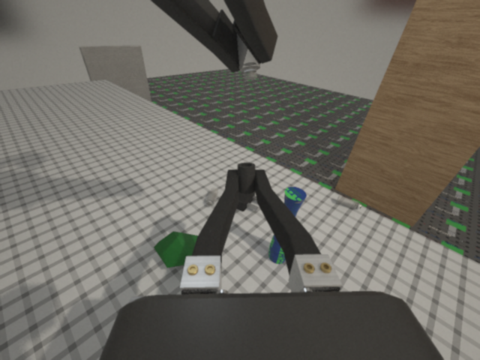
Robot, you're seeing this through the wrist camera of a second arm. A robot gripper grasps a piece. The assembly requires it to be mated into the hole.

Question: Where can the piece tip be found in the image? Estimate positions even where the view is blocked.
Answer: (250, 78)
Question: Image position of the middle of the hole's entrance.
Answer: (246, 164)
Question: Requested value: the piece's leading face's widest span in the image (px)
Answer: 12 px
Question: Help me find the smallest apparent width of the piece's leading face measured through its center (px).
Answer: 2 px
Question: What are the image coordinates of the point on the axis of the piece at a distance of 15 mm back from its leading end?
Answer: (249, 54)
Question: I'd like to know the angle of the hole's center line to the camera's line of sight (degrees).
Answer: 73°
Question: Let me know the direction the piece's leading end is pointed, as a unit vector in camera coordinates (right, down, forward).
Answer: [0.09, 0.96, 0.27]
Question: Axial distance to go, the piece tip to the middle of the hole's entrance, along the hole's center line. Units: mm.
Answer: 64.4 mm
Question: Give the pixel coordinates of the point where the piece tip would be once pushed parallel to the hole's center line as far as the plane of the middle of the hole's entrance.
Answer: (250, 166)
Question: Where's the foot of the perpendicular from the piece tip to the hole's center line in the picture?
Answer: (245, 78)
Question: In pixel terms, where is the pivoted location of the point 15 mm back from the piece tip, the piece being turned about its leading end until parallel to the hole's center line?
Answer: (250, 53)
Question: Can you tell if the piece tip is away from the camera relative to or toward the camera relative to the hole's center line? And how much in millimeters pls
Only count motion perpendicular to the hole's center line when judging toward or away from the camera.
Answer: Hard to tell from this view: probably between 8.0 mm toward and 5.0 mm away. A closer look or another angle would help.
